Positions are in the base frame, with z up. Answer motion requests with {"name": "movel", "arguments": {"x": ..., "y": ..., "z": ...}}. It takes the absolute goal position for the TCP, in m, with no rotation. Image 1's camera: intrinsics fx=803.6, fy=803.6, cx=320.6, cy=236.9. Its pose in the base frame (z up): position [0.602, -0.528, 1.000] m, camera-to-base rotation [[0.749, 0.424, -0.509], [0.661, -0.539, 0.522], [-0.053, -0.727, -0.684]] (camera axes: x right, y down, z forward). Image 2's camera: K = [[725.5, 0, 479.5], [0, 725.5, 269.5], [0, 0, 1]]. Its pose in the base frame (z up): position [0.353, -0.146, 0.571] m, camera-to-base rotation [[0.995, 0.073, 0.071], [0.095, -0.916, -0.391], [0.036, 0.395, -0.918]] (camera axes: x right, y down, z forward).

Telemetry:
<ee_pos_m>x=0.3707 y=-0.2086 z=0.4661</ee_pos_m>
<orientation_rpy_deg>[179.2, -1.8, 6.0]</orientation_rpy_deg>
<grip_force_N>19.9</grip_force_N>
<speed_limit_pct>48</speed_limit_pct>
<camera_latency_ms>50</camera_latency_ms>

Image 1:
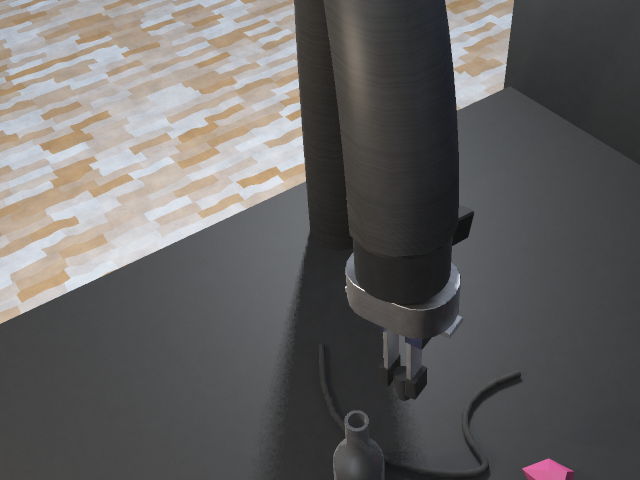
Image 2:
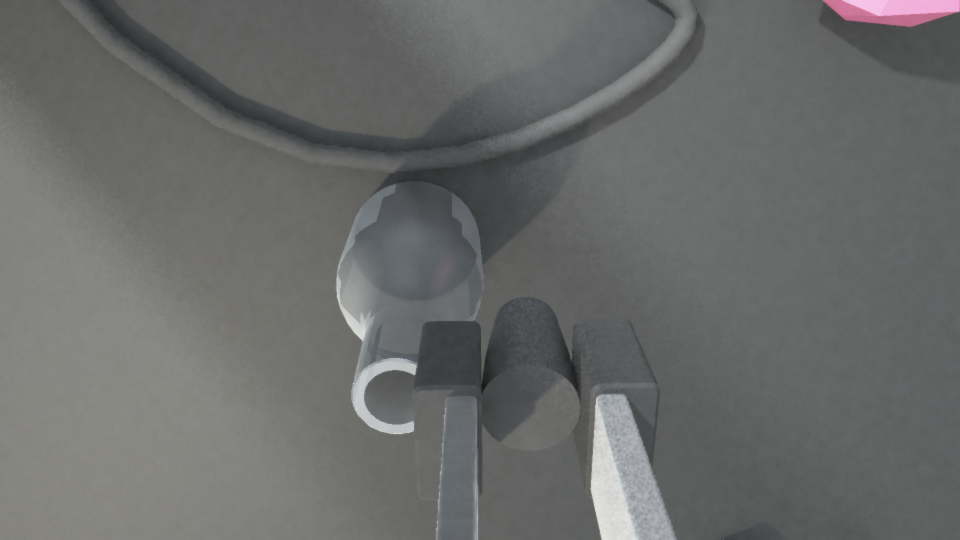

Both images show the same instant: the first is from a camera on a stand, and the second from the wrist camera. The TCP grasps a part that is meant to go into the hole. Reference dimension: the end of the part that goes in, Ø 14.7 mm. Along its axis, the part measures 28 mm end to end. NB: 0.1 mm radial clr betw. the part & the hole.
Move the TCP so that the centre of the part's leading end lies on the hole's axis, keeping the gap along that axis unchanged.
{"name": "movel", "arguments": {"x": 0.3464, "y": -0.2411, "z": 0.4661}}
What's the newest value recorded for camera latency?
50 ms
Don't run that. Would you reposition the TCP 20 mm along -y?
{"name": "movel", "arguments": {"x": 0.3707, "y": -0.2286, "z": 0.4661}}
